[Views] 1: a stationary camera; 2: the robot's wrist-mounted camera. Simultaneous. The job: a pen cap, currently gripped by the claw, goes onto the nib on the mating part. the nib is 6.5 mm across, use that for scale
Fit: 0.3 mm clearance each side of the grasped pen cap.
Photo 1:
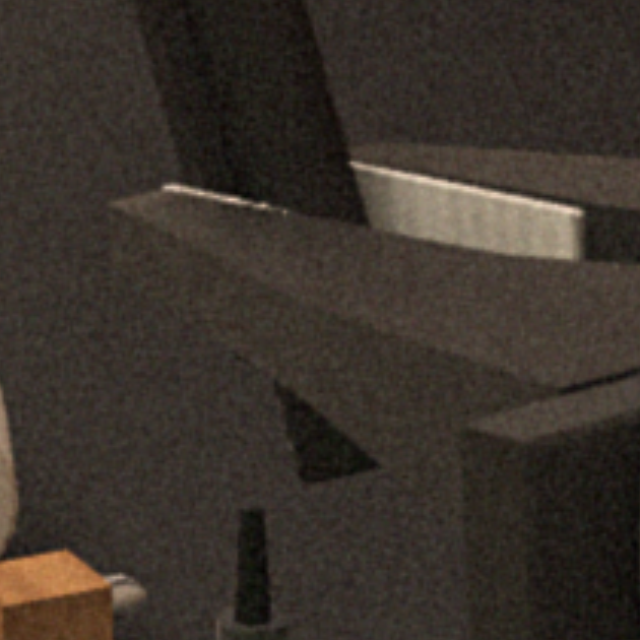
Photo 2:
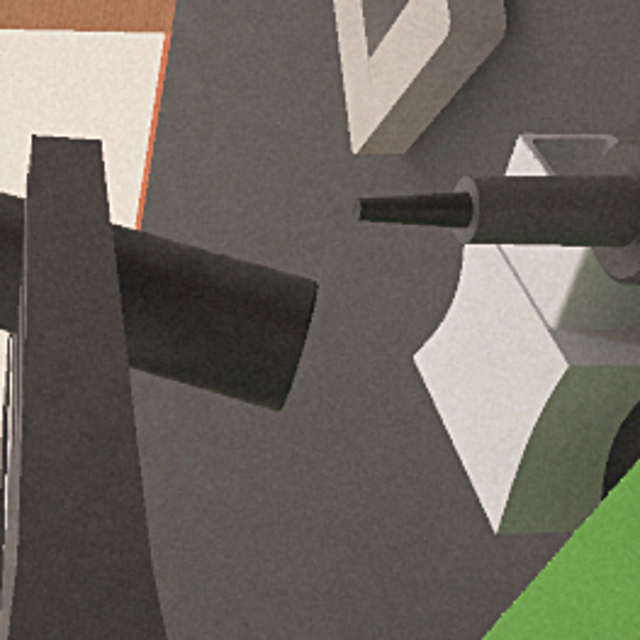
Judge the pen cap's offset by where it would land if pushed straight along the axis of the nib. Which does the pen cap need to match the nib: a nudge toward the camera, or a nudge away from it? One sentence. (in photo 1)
It needs a nudge away from the camera.

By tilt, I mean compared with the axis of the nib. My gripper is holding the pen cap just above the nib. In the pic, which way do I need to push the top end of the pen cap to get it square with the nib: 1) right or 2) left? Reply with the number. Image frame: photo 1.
1

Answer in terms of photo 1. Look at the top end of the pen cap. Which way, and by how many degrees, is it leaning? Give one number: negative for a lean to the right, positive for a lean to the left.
+16°

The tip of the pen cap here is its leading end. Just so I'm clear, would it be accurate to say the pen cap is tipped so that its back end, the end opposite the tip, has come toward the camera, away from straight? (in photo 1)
No

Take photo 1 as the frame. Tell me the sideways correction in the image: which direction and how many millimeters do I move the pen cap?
Left, 9.2 mm

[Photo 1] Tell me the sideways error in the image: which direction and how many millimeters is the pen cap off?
Right, 9.2 mm
